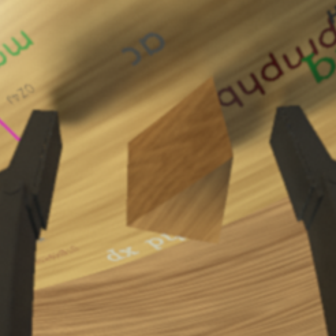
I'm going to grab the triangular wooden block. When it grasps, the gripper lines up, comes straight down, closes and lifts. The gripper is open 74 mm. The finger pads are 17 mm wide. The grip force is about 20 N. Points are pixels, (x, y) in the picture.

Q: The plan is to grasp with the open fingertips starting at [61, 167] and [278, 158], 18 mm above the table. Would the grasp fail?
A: No.
